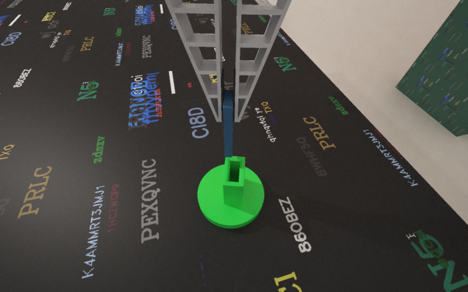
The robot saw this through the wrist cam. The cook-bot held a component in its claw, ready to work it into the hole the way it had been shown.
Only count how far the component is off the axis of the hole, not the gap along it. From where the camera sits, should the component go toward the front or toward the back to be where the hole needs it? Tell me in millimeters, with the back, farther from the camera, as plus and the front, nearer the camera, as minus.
-14 mm
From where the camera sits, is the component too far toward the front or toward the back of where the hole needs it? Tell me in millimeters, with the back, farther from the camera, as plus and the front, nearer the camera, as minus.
+14 mm
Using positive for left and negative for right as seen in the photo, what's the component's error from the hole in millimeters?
+4 mm
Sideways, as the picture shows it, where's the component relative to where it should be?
Too far left
